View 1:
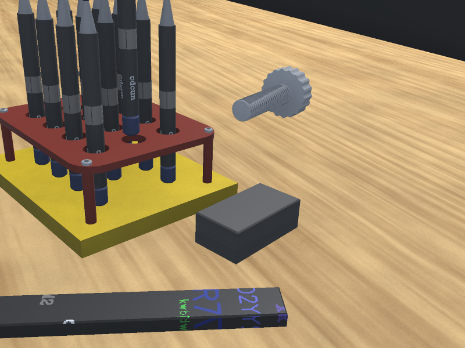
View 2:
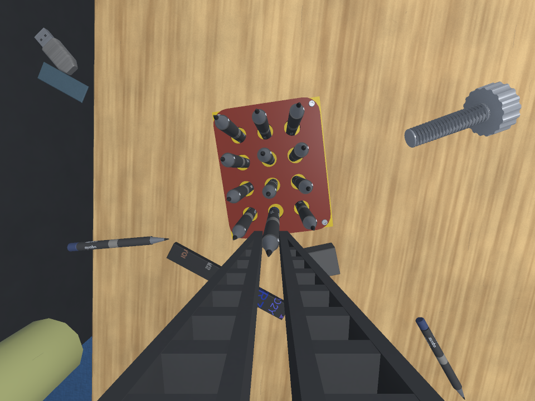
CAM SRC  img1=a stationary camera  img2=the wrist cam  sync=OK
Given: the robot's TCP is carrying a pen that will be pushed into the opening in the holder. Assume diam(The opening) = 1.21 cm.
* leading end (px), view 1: (131,133)
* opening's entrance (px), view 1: (133,139)
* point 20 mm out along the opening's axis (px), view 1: (132,99)
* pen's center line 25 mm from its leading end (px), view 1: (129,82)
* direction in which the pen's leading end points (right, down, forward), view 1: [-0.04, 0.91, 0.42]
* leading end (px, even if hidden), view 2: (274,211)
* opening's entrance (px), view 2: (275,211)
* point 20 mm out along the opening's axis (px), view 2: (275,216)
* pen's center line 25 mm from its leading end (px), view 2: (273,218)
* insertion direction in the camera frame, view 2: [0.04, -0.13, 0.99]
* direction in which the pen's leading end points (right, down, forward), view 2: [0.04, -0.13, 0.99]
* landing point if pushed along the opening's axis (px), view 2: (274,211)
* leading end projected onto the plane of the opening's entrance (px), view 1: (131,139)
